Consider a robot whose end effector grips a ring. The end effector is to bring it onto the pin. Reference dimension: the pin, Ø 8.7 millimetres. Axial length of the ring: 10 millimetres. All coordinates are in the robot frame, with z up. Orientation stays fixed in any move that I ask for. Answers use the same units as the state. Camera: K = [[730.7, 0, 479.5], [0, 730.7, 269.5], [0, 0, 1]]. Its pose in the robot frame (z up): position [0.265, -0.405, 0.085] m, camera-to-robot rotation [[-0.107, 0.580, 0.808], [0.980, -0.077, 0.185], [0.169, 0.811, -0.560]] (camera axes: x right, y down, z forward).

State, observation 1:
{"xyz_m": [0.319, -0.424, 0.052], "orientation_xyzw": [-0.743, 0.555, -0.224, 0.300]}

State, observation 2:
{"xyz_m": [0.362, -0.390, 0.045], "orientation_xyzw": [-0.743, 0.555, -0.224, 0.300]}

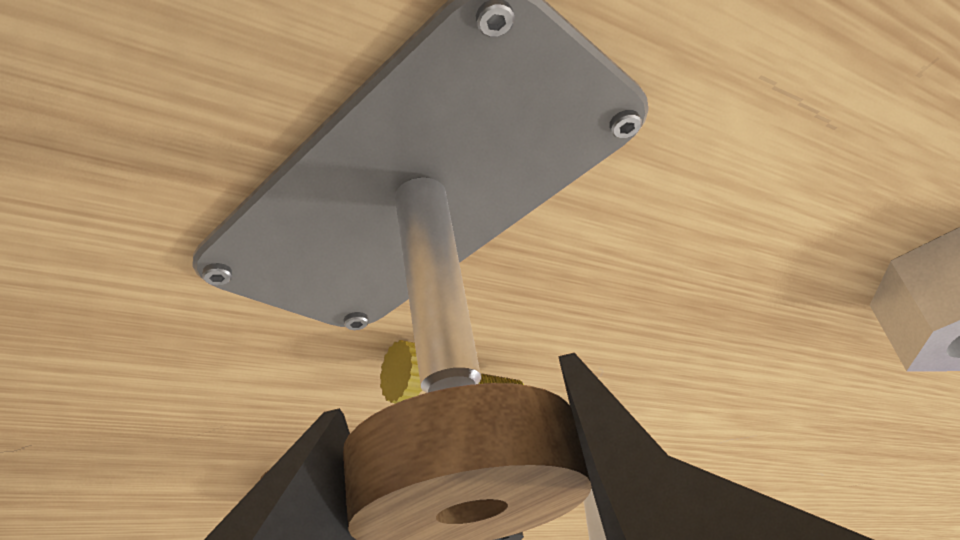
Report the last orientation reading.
[-0.743, 0.555, -0.224, 0.300]
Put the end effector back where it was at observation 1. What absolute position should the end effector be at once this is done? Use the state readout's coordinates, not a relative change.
[0.319, -0.424, 0.052]
